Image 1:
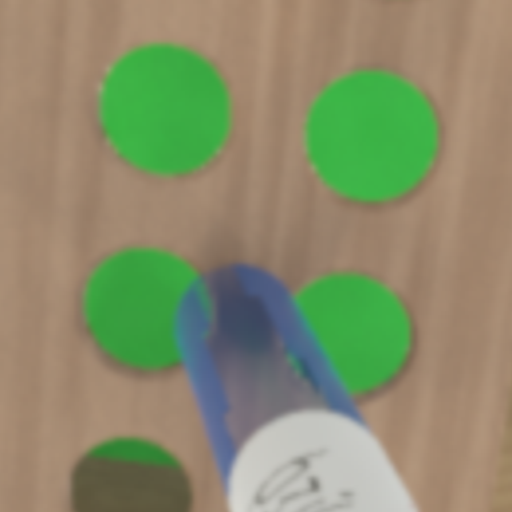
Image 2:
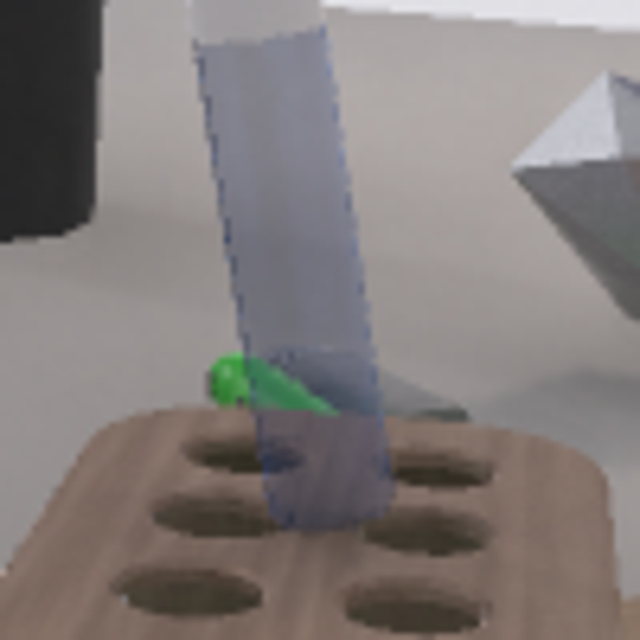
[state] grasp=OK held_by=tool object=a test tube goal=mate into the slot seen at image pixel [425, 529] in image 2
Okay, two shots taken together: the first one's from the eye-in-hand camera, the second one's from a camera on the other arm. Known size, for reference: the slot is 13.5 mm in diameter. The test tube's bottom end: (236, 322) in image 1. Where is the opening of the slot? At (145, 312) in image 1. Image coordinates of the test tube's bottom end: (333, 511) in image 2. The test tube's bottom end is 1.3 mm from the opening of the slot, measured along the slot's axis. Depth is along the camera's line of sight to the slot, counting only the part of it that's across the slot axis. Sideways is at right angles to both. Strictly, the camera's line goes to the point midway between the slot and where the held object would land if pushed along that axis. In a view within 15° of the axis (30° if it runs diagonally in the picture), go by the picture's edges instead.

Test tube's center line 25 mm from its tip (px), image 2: (297, 276)
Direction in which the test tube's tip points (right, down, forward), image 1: [-0.18, -0.34, 0.92]

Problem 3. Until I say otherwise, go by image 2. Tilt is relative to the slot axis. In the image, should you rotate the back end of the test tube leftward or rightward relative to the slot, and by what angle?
Rightward, 12°

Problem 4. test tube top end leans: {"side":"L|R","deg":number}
{"side":"L","deg":12}
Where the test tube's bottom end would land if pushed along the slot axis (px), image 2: (332, 524)
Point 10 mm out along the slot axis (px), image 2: (433, 436)
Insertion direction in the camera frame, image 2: [-0.09, 0.97, 0.22]
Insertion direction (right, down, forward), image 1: [0.03, -0.35, 0.94]
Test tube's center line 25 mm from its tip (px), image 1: (268, 395)
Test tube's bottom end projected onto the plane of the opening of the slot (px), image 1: (237, 318)

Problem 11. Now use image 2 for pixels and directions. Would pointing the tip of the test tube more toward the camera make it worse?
No
